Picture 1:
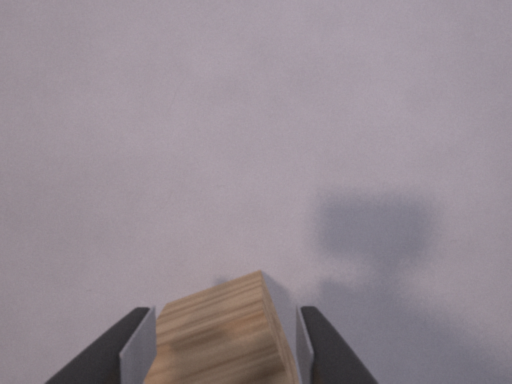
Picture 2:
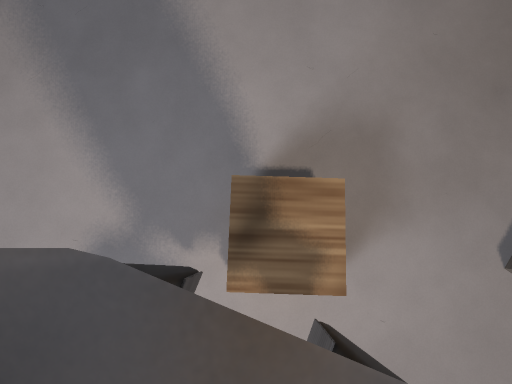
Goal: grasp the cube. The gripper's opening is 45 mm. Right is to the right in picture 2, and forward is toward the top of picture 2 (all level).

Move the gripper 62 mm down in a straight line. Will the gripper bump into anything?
No
